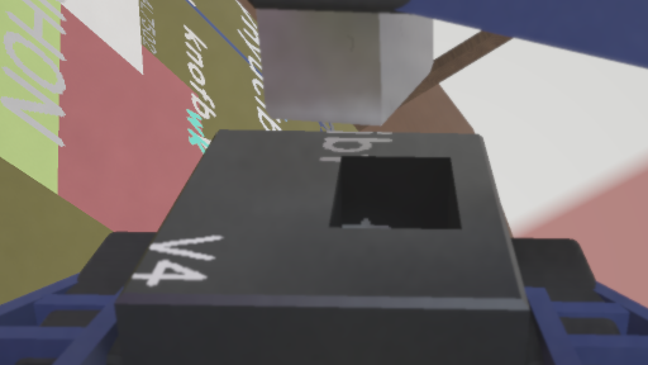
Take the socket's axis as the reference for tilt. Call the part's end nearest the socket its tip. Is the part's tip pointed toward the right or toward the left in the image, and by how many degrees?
Toward the right, 2°
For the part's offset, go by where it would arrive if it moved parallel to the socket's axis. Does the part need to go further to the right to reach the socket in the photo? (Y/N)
Y
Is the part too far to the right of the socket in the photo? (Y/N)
N
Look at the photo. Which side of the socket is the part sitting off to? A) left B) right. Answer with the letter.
A
